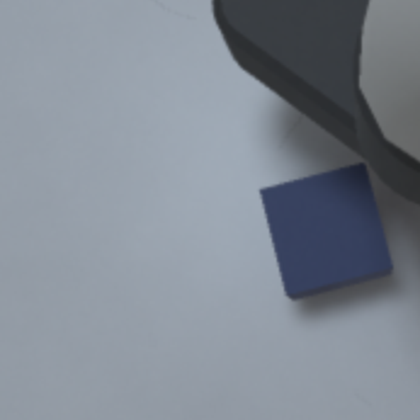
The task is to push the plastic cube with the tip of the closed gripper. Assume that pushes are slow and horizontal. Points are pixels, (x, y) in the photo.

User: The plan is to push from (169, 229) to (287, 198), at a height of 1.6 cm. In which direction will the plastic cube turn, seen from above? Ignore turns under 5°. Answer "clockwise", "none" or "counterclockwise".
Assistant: clockwise
